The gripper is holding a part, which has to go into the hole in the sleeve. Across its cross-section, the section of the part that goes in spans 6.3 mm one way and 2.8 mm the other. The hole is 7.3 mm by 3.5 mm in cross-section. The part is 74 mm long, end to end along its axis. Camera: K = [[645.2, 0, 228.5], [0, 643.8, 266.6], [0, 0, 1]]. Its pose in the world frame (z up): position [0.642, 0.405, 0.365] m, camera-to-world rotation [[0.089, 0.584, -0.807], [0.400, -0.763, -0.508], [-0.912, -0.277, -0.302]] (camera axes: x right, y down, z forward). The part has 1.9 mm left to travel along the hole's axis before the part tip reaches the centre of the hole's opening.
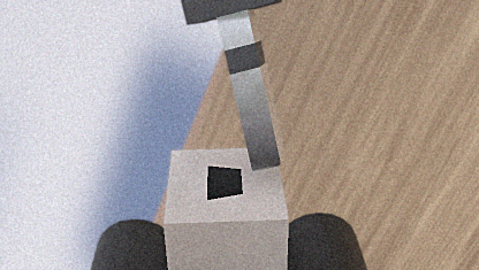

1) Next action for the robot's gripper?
Tilt the part's rear end 12° right and 16° toward the camera, pivoting on its tip. Twist it 9° counterclockwise, as seen from its rear end. Move the part 5 mm left. Then guide it straight in.

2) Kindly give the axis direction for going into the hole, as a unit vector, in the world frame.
[0.00, -0.90, -0.43]

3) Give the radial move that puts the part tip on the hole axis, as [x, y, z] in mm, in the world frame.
[-0.2, -2.0, 4.2]

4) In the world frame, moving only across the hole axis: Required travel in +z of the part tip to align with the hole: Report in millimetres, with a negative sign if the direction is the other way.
4
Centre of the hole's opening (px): (224, 181)
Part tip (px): (269, 162)
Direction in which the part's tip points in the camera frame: [0.24, 0.91, 0.33]
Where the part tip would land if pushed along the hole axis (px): (269, 179)
